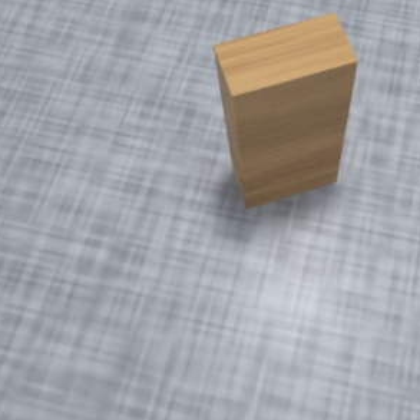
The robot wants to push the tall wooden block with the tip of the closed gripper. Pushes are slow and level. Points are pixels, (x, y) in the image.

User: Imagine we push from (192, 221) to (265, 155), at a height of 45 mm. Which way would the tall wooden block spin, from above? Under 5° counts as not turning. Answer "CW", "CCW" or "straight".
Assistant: straight
